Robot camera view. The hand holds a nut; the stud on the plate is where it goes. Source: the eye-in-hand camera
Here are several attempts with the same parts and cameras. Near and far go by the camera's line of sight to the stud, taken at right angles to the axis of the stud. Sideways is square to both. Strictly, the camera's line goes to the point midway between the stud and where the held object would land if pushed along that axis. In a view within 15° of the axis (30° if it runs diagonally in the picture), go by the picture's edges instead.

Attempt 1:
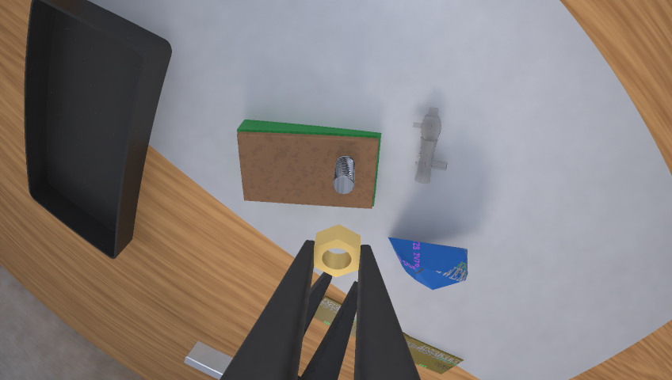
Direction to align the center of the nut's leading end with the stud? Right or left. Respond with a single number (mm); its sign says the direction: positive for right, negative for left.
0.0
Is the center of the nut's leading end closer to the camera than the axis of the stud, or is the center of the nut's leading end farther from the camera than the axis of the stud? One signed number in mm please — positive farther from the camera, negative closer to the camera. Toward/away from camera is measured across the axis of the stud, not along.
0.0
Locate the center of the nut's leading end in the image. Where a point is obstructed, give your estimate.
(338, 243)
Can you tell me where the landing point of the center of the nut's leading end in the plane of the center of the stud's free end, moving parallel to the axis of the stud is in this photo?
(343, 185)
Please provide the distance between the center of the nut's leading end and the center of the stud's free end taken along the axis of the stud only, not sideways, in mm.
49.6

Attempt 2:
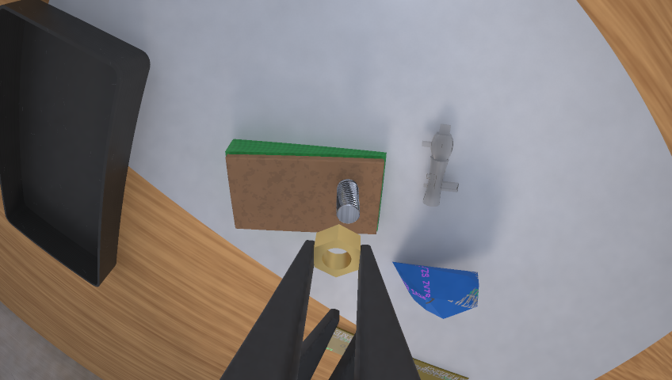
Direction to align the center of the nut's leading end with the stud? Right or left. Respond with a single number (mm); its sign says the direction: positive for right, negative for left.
4.6
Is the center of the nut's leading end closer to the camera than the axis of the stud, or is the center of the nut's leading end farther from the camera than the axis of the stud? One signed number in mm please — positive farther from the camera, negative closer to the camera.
-0.8
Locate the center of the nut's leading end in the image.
(338, 243)
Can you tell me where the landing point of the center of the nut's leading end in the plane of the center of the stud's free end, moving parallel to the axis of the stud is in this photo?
(338, 213)
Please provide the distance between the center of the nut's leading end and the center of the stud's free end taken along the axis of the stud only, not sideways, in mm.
23.1

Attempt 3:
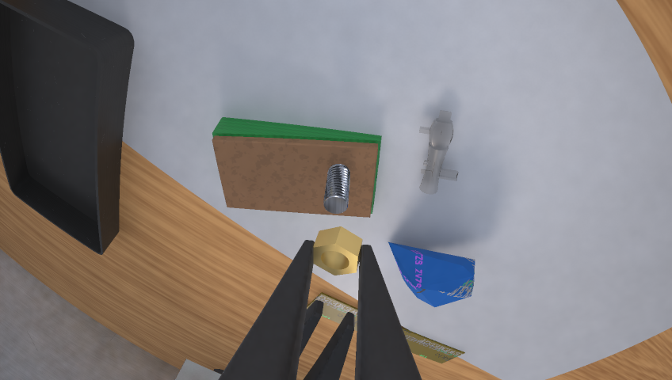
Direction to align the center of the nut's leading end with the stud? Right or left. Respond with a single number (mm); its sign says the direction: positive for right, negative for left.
-3.8
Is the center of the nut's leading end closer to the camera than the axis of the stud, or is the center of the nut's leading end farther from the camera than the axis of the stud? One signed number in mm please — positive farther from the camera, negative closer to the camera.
3.6
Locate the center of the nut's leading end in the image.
(340, 242)
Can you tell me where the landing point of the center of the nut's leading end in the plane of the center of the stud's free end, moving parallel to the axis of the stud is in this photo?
(343, 211)
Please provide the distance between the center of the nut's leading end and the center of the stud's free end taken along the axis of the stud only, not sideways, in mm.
19.7

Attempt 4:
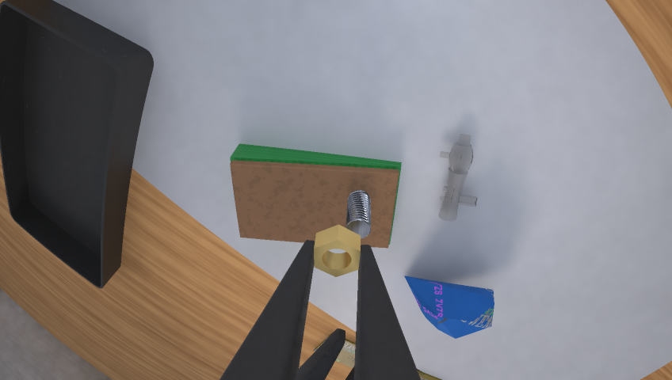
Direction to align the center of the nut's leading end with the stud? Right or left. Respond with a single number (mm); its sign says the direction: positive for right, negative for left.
8.8
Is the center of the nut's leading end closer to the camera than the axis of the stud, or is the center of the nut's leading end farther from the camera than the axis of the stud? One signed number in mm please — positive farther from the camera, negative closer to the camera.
0.9
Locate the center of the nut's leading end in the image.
(337, 243)
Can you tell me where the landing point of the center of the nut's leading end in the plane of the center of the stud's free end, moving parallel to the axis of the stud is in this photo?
(339, 230)
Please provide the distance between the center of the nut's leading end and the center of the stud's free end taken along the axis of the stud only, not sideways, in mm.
9.6

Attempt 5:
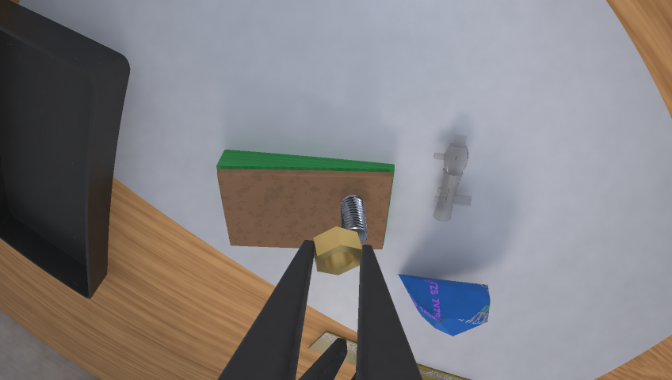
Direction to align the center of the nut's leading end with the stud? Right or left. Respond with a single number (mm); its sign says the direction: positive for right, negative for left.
8.9
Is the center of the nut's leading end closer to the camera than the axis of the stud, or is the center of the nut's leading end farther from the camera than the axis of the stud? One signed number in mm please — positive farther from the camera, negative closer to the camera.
-1.2
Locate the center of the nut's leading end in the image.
(334, 242)
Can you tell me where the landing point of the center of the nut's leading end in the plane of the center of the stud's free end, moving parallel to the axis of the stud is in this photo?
(334, 236)
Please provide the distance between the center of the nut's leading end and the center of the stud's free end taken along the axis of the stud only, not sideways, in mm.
3.9

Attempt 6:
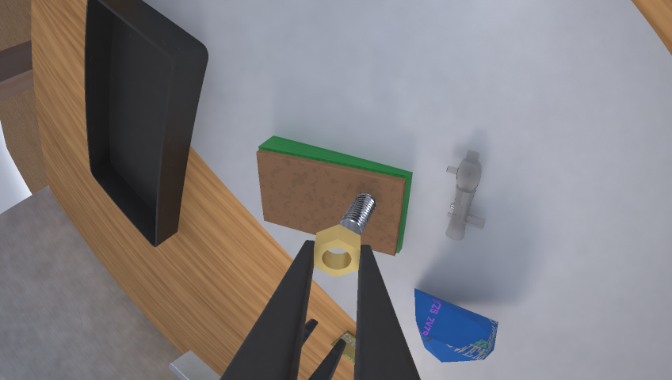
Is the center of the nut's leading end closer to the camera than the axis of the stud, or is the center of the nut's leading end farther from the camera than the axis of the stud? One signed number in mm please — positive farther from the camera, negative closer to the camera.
-2.6
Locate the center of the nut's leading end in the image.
(338, 243)
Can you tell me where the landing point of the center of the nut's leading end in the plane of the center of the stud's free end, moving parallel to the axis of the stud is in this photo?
(349, 224)
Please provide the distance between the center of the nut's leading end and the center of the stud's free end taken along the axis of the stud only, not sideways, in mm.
14.7

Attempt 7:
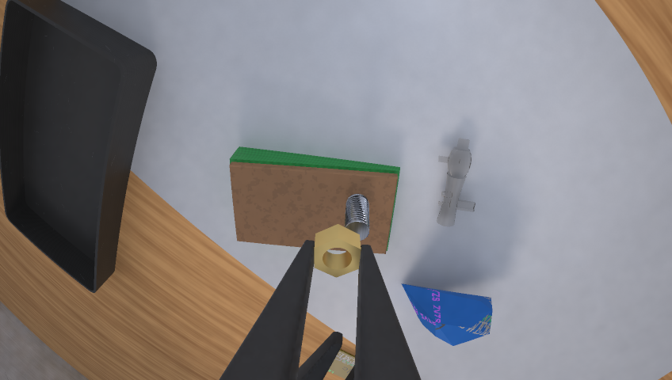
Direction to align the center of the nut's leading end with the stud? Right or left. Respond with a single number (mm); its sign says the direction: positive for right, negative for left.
8.5
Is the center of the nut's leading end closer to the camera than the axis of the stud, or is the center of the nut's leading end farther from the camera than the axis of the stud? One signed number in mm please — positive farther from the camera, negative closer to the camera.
1.3
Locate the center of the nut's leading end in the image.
(337, 243)
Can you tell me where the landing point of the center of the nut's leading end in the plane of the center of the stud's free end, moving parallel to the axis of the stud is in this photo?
(338, 232)
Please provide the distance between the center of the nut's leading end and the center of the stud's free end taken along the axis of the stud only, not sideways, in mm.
8.6

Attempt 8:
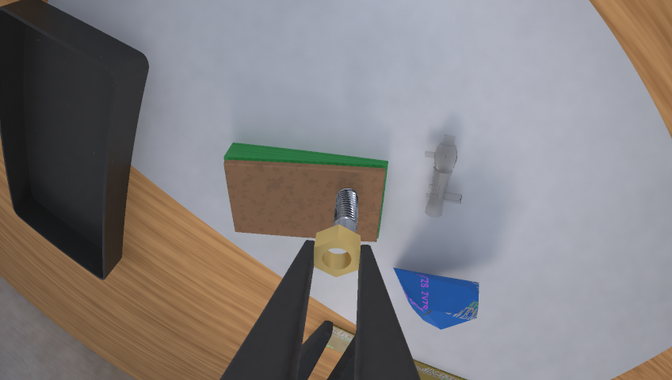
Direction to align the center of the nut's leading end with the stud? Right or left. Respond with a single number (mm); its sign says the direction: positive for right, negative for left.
2.7
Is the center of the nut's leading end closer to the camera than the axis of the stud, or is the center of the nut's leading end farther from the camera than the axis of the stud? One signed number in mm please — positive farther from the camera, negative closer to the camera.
-4.3
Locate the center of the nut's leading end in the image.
(338, 243)
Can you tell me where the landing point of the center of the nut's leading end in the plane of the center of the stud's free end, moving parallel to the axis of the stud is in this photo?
(340, 219)
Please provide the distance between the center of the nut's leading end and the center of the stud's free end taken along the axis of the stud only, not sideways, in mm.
16.8
